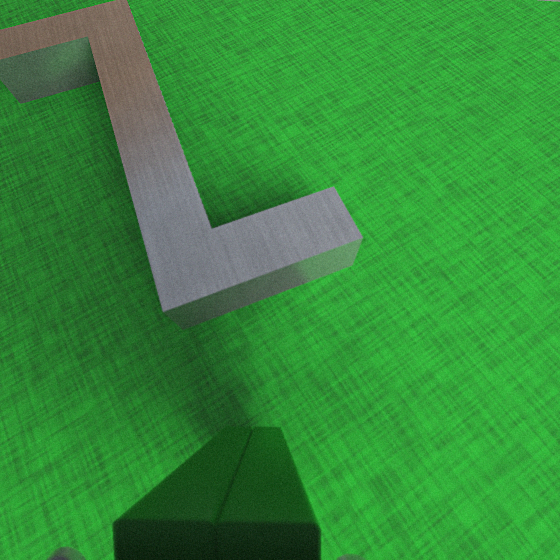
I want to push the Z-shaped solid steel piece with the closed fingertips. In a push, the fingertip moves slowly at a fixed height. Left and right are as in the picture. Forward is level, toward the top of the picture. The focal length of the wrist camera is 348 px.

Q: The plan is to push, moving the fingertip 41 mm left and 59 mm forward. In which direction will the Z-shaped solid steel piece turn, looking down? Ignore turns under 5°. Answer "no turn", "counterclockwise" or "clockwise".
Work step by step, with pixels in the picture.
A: The push goes from (253, 450) to (138, 255).
In the picture, it goes mostly up.
The center of mass is at (149, 138). Projected to the push's height, it's at (153, 145).
The push's line passes left of the center of mass.
Pushing up, left of the center of mass, turns it clockwise.
Answer: clockwise

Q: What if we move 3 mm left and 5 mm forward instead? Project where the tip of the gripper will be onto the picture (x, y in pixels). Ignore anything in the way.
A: (241, 432)

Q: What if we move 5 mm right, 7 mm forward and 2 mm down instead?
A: (274, 422)
